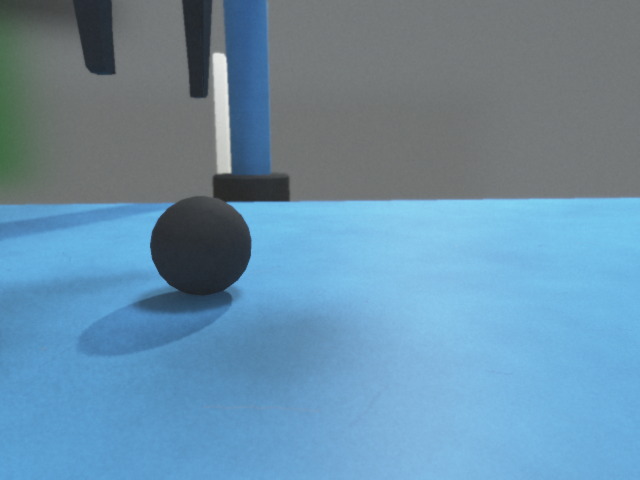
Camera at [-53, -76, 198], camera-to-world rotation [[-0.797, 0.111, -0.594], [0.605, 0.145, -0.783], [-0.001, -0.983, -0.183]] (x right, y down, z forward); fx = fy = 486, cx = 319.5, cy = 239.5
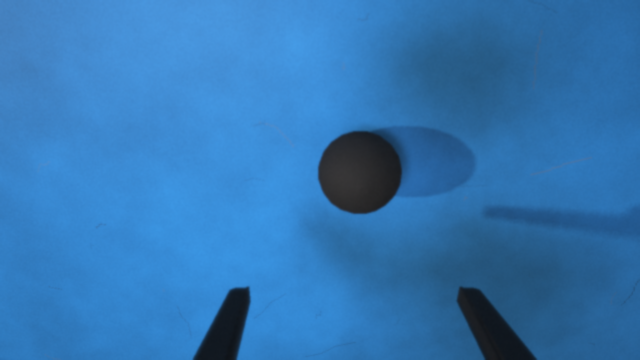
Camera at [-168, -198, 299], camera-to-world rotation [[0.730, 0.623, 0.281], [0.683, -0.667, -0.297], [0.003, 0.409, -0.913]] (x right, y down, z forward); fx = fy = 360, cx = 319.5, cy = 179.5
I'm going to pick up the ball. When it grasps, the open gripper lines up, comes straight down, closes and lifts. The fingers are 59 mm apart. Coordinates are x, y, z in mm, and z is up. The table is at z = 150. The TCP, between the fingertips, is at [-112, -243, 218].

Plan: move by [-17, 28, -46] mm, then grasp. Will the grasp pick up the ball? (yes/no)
no

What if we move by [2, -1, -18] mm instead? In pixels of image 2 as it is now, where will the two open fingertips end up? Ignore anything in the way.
[262, 262] and [440, 262]

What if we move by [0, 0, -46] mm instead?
[270, 214] and [417, 214]

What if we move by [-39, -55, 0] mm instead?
[33, 329] and [231, 329]
